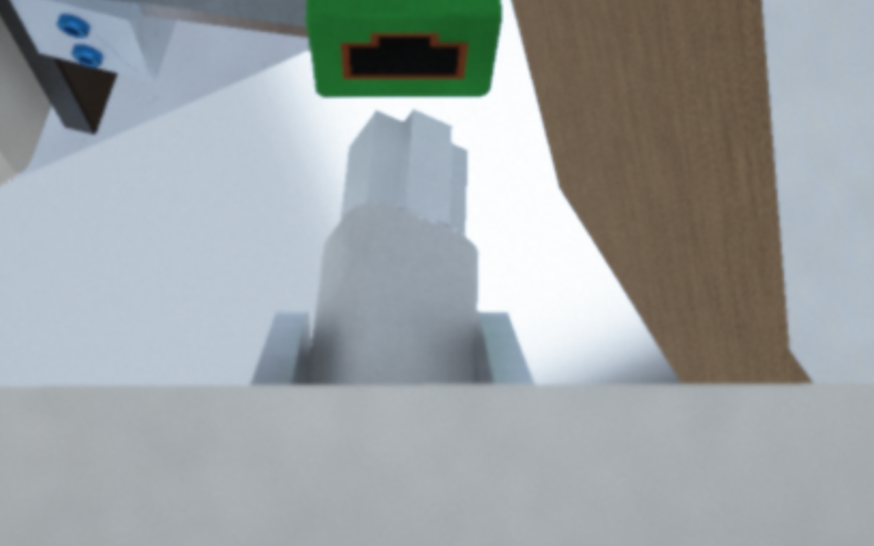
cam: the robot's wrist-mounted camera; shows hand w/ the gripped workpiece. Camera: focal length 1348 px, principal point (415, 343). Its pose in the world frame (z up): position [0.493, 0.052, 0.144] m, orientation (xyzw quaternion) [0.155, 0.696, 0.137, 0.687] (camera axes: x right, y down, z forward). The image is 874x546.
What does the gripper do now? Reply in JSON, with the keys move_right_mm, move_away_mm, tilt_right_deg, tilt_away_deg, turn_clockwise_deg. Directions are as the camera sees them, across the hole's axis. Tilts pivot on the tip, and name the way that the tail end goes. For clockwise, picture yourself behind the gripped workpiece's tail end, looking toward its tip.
{"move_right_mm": -0.5, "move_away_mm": 1.4, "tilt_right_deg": 3, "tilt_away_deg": 23, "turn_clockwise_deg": -28}
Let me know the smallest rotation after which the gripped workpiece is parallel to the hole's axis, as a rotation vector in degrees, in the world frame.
[-3, 8, -21]
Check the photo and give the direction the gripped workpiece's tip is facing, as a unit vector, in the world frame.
[0.59, -0.72, -0.37]
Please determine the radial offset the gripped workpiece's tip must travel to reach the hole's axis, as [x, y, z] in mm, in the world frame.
[1.4, 0.1, 0.6]
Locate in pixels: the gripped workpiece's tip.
(408, 146)
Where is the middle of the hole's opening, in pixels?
(404, 61)
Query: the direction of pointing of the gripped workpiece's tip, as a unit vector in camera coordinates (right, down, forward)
[0.05, -0.79, 0.61]
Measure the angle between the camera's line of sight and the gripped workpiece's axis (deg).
44 degrees
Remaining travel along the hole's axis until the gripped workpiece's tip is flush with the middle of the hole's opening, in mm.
11 mm
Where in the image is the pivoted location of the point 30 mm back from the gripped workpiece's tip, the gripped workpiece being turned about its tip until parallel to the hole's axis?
(411, 414)
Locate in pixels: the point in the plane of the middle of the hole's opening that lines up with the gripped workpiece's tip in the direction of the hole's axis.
(408, 55)
